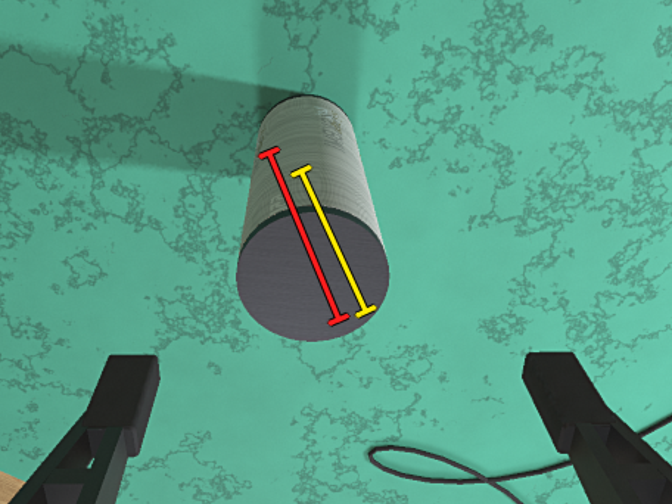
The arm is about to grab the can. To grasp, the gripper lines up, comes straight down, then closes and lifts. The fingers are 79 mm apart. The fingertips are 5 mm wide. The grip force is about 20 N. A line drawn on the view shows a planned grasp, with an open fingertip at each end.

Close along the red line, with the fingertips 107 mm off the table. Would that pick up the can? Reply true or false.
true
